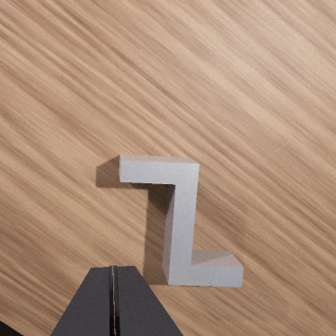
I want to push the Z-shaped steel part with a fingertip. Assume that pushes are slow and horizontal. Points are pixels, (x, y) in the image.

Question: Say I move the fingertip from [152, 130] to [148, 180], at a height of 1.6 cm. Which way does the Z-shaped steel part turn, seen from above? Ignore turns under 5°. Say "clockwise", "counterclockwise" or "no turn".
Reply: counterclockwise
